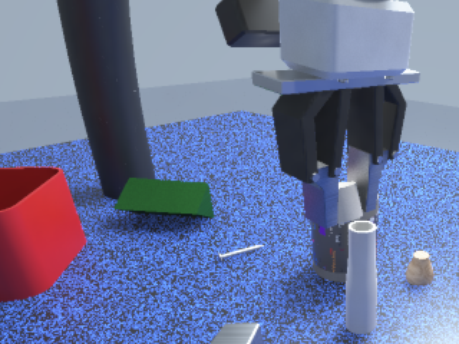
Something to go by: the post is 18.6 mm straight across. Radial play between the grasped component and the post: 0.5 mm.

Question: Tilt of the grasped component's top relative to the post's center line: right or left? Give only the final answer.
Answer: left
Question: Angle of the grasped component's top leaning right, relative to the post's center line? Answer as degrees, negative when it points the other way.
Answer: -12
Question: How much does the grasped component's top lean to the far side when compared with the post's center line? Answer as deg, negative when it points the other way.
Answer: +12
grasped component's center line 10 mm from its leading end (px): [340, 203]
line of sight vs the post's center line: 64°
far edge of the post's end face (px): [362, 220]
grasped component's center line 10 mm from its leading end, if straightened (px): [343, 204]
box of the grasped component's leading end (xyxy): [324, 213, 362, 224]
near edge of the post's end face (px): [362, 232]
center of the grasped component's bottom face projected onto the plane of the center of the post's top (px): [343, 233]
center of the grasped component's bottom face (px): [343, 218]
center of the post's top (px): [362, 226]
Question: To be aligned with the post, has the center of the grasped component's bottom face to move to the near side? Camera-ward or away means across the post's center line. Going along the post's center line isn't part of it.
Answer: no
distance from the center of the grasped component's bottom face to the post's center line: 16.6 mm
